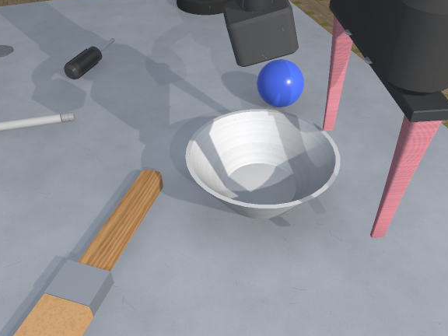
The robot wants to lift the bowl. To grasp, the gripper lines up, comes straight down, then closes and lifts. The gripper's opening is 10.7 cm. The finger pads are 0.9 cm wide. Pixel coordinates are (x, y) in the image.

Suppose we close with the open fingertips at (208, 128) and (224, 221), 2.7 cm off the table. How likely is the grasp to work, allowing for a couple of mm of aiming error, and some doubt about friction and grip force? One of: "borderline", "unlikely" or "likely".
borderline
